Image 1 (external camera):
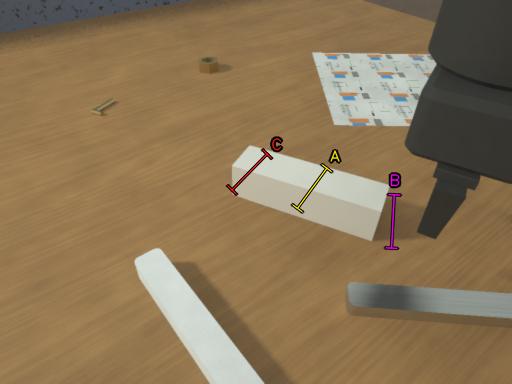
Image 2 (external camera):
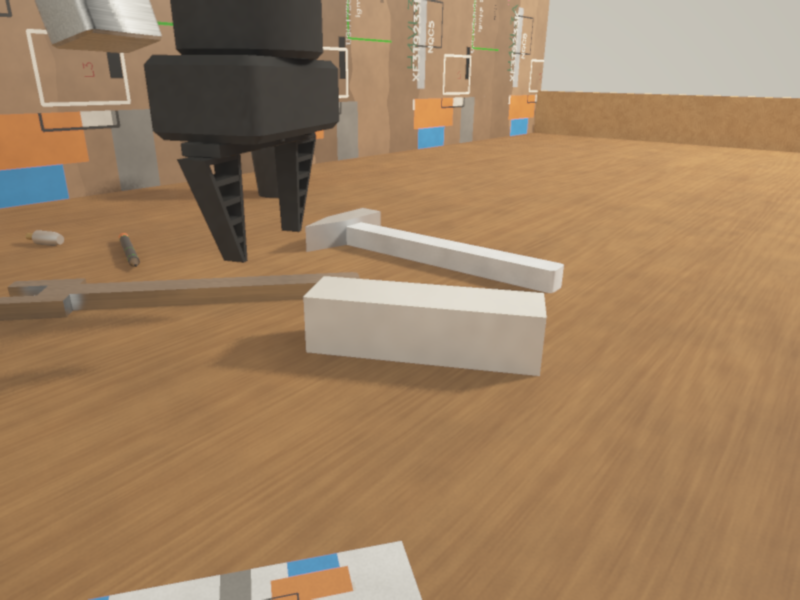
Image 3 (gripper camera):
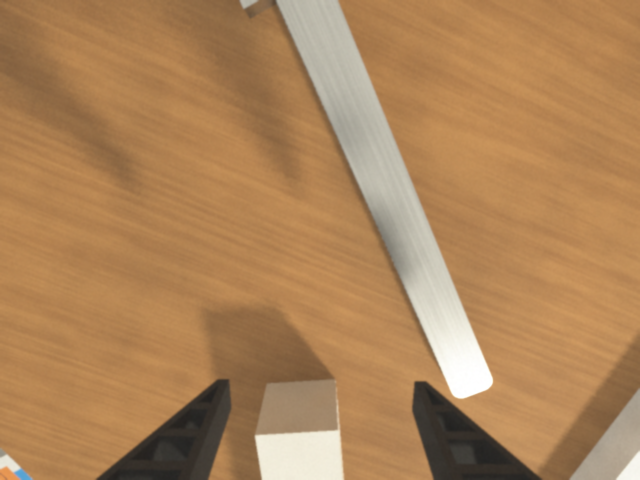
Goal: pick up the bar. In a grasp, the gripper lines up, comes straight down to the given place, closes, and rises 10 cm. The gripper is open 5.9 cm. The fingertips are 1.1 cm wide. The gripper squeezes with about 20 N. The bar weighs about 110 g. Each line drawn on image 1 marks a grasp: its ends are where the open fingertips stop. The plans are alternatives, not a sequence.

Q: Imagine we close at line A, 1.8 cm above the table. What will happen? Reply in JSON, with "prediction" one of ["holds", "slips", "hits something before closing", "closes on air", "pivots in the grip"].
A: {"prediction": "holds"}

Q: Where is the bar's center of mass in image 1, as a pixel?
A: (306, 190)

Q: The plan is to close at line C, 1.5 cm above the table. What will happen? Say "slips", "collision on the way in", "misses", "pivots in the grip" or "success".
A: success
